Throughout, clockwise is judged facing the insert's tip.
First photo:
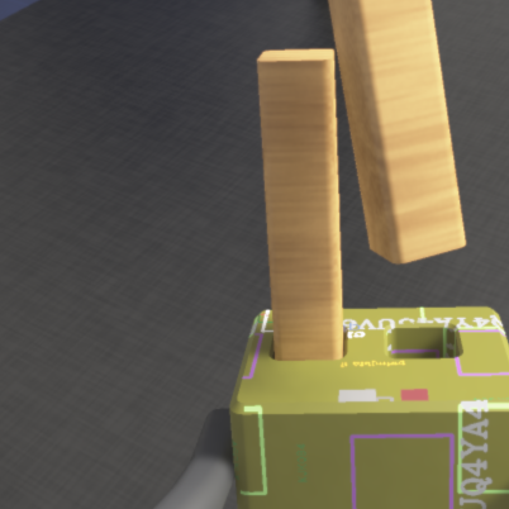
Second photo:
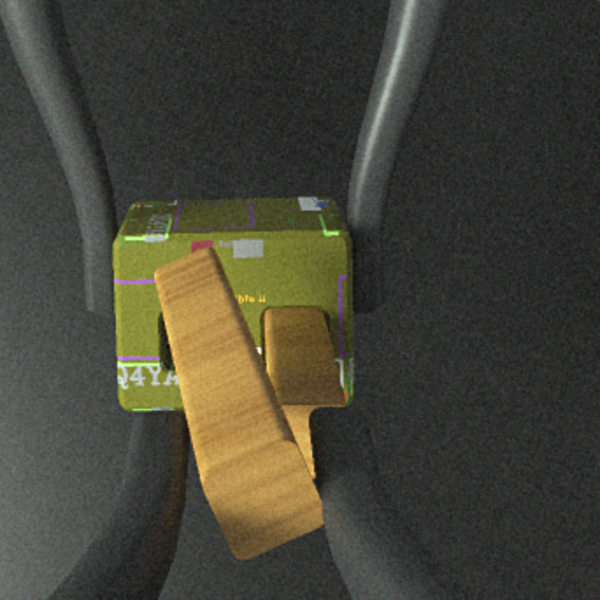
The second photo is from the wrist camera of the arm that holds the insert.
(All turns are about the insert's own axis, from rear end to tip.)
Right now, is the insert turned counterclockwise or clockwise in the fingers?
Clockwise

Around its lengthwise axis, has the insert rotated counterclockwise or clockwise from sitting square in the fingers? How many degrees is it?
Clockwise, 21°
